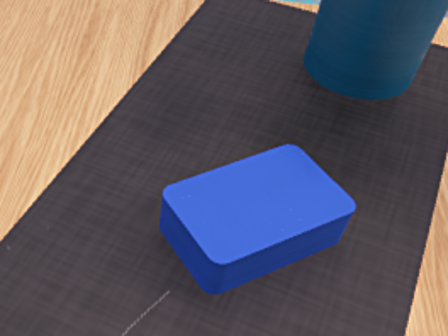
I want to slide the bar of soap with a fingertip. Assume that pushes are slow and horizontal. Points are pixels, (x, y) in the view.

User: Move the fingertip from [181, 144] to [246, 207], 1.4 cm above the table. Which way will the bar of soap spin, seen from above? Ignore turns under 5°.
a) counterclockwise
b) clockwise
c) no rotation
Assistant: c
